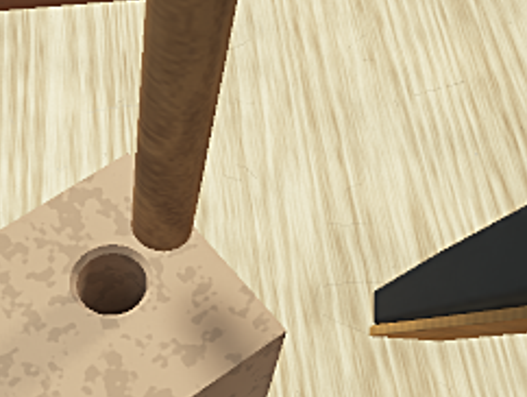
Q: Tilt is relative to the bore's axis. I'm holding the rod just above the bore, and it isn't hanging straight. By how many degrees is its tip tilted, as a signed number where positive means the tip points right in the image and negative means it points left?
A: -5°
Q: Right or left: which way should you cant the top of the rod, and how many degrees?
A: Left, 5 degrees
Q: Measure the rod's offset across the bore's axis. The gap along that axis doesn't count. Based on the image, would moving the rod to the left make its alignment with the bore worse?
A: No
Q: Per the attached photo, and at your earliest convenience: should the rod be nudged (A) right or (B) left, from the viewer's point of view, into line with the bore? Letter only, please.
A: B
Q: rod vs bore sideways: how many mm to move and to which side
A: 11 mm, left
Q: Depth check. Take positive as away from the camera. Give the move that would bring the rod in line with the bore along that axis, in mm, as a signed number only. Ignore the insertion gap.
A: -2
